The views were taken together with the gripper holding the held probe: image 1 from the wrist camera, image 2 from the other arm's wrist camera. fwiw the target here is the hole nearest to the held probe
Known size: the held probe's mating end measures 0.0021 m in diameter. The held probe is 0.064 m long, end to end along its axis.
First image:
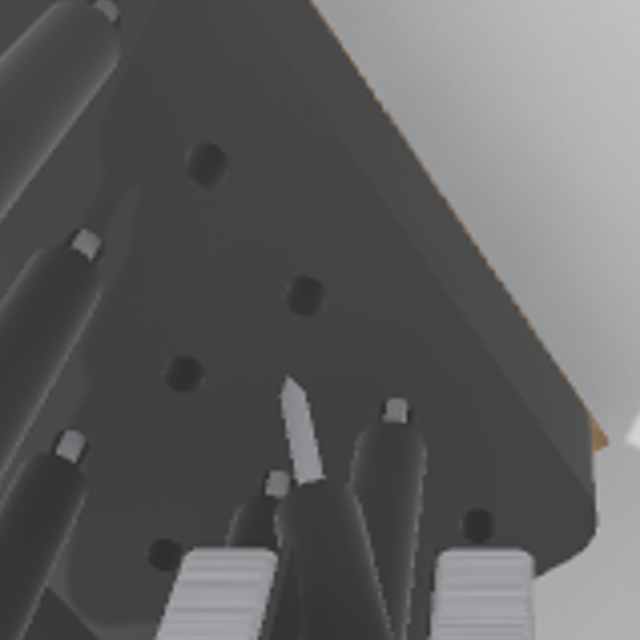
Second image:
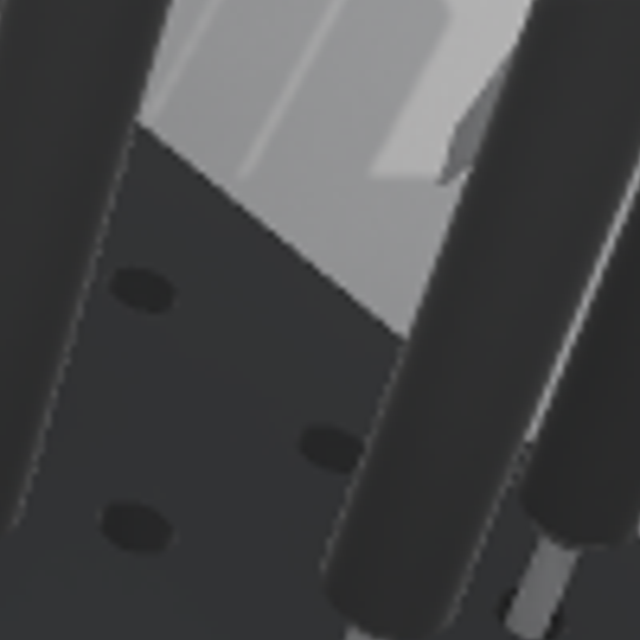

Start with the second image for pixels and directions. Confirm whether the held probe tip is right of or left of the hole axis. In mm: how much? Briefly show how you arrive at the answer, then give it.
Leading end at (440, 184), hole at (331, 448)
Gap along the axis ≈ 17.5 mm
Pushed straight in, it lands at (341, 454)
Its miss has a component of 10.6 px right
Scale that way ≈ 18.76 px/mm
Offset = 10.6 / 18.76 = 0.6 mm
So: right, 0.6 mm
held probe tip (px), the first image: (289, 378)
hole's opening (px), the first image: (305, 296)
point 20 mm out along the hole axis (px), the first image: (280, 386)
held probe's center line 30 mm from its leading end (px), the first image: (332, 584)
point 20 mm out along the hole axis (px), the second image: (445, 138)
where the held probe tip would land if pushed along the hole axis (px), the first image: (310, 300)
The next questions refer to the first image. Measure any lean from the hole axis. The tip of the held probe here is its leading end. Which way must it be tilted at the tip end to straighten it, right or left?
right
